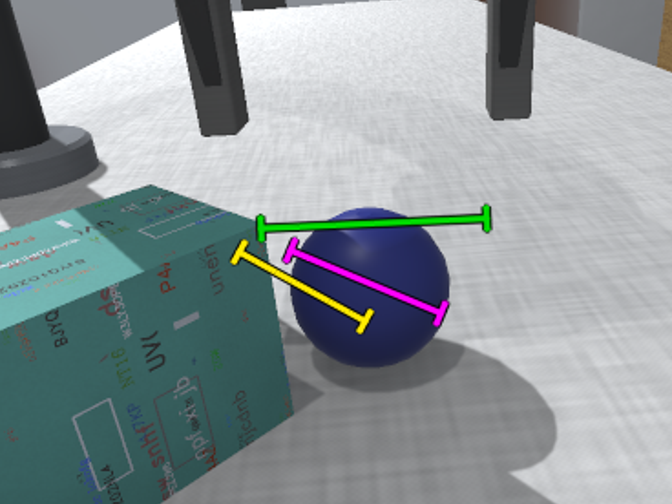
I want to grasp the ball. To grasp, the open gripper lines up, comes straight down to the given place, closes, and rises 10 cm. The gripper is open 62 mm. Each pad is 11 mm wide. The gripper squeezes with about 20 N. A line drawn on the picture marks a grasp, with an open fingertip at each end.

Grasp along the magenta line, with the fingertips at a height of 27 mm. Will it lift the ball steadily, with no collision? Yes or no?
Yes
